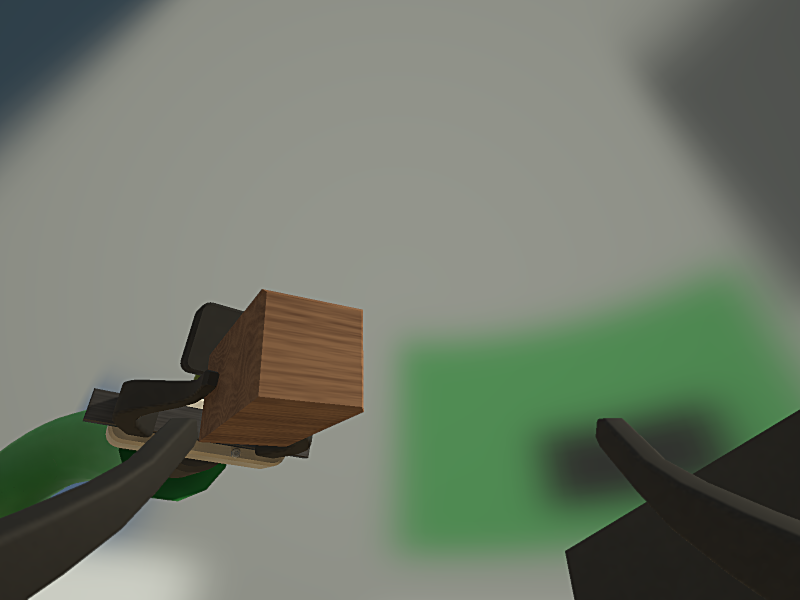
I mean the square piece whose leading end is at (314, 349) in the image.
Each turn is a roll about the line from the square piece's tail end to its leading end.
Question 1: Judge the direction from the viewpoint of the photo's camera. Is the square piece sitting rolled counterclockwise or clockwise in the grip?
Counterclockwise
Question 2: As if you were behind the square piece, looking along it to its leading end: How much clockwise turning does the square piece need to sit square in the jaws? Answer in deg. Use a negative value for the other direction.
-6.6
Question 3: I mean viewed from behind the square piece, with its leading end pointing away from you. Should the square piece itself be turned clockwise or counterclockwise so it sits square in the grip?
Counterclockwise
